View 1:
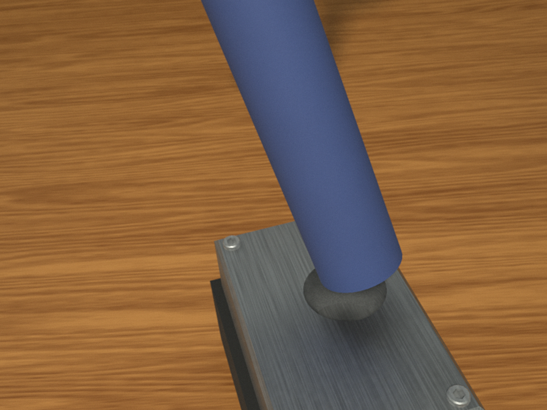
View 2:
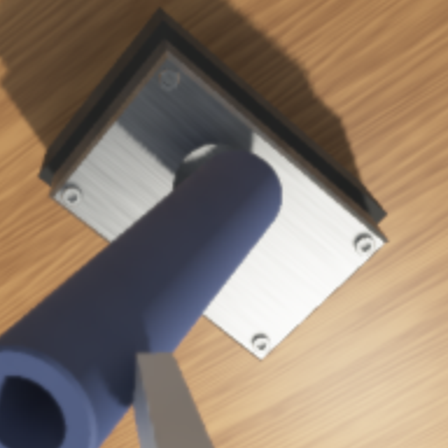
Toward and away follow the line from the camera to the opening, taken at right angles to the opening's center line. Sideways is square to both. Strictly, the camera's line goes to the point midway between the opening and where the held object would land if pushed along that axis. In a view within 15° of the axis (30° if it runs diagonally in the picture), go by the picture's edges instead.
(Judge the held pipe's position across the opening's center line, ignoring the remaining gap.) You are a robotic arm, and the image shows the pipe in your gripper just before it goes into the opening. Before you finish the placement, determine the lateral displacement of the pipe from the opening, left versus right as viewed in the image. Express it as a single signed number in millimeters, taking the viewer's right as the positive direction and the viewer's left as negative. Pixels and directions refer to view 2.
+4.9 mm

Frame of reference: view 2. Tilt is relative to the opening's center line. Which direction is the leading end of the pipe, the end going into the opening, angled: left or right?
right

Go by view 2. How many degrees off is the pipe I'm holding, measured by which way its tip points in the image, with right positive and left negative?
20°
